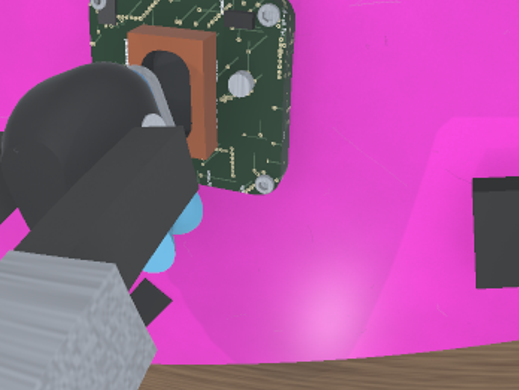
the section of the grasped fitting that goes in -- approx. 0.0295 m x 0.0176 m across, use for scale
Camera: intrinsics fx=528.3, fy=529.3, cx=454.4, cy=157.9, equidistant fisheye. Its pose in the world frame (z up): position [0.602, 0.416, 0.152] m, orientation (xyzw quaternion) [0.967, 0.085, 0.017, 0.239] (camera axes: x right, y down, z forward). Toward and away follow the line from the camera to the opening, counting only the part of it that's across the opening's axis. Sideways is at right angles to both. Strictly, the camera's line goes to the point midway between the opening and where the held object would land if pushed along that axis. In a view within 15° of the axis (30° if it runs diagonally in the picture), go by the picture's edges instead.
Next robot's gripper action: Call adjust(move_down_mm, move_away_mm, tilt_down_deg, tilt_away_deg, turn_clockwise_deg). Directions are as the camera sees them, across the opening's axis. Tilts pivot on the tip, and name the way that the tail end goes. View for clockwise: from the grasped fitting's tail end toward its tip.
adjust(0.0, 0.0, 1, 1, 21)
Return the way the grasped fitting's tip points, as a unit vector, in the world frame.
[0.00, -0.03, -1.00]
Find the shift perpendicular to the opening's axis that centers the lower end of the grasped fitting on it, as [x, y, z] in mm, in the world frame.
[0.1, 0.0, 0.0]
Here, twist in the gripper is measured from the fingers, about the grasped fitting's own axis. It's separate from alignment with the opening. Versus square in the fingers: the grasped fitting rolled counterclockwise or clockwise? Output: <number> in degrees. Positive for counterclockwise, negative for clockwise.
10.3
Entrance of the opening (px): [165, 97]
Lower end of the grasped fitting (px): [146, 113]
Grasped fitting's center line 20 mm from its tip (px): [108, 143]
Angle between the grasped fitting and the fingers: 3.5°
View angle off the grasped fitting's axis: 38.8°
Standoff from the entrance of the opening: 12.2 mm
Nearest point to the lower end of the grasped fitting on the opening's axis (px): [146, 113]
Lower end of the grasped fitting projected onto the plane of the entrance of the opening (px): [165, 97]
